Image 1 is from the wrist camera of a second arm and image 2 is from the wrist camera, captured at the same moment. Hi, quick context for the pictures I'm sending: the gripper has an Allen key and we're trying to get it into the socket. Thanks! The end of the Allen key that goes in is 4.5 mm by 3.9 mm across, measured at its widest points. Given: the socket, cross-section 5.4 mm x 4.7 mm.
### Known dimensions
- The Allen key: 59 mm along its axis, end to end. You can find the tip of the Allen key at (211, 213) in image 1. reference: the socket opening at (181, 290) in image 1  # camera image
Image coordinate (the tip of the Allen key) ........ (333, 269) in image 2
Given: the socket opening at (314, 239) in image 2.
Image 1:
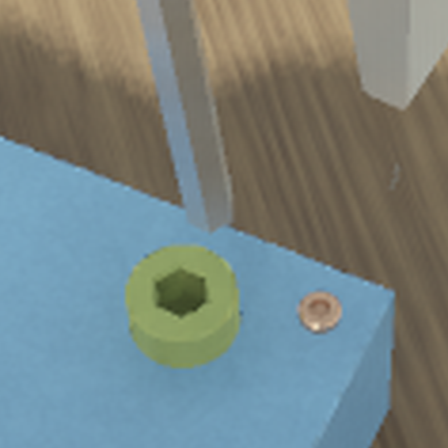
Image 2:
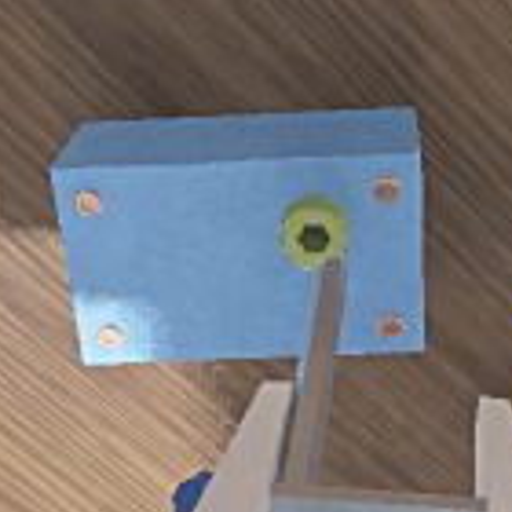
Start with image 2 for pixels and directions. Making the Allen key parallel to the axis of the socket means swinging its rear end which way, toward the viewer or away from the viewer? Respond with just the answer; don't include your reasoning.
toward
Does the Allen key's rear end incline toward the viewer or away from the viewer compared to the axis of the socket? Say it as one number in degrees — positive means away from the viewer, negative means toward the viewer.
+2
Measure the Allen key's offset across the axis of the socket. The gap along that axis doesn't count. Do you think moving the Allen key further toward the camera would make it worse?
Yes
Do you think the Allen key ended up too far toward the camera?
Yes
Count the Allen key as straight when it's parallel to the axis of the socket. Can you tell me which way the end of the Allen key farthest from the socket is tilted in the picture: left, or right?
Left
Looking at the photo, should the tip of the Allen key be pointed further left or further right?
It should be pointed further left.
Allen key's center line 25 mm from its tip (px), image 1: (174, 40)
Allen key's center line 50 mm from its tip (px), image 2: (298, 468)
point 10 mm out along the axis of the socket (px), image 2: (311, 264)
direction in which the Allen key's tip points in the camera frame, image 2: [0.08, -0.51, 0.86]
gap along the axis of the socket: 14.3 mm
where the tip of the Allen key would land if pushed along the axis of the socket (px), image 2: (335, 232)
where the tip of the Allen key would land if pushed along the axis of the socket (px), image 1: (218, 294)
